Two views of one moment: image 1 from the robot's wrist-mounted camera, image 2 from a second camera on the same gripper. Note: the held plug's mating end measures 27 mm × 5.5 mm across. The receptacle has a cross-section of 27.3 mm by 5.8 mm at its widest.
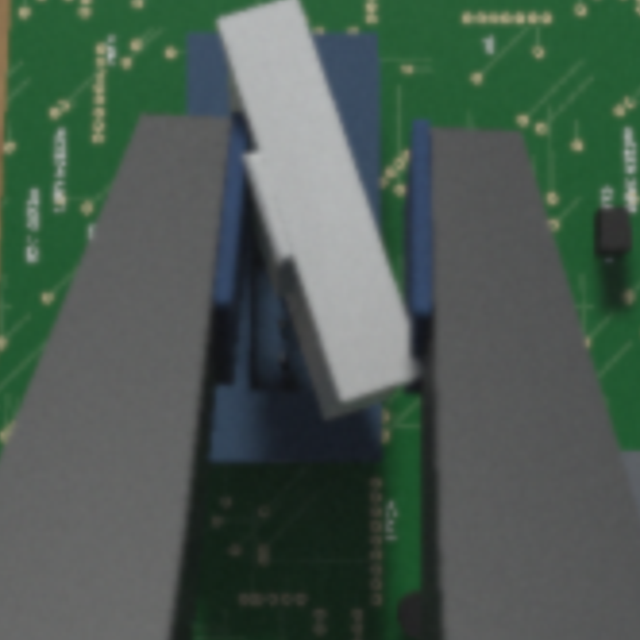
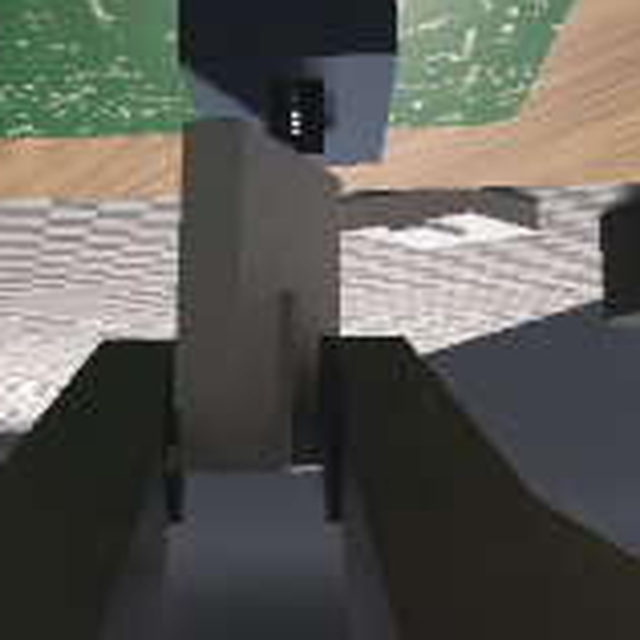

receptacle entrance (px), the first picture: [282, 240]
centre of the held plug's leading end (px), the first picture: [306, 263]
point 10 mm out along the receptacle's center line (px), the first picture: [278, 221]
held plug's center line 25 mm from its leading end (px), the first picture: [316, 204]
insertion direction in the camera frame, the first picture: [0.01, 0.22, 0.98]
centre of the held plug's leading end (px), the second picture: [269, 150]
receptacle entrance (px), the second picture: [294, 120]
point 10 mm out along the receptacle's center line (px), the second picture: [296, 223]
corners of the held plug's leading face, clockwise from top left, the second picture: [182, 120], [243, 115], [341, 176], [290, 179]
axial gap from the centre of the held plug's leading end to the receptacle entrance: 4 mm
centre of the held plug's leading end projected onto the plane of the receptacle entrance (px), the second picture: [268, 113]
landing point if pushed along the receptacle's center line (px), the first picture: [307, 269]

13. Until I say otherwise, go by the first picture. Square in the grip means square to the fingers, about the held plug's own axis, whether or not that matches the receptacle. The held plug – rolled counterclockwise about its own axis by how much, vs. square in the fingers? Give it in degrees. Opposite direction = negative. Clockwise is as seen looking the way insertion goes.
21

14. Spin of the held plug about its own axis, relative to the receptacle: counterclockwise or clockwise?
counterclockwise

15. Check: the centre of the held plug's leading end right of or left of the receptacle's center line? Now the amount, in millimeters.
right, 2 mm

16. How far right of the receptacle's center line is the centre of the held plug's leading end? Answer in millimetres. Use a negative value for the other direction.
2

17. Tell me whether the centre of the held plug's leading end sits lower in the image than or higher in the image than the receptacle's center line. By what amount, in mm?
lower, 3 mm

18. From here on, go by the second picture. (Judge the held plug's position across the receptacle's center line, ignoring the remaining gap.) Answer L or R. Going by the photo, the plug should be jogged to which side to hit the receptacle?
R

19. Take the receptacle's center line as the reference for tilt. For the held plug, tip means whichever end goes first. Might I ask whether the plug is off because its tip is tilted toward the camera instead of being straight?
Yes

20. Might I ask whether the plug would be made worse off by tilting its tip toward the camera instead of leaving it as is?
Yes
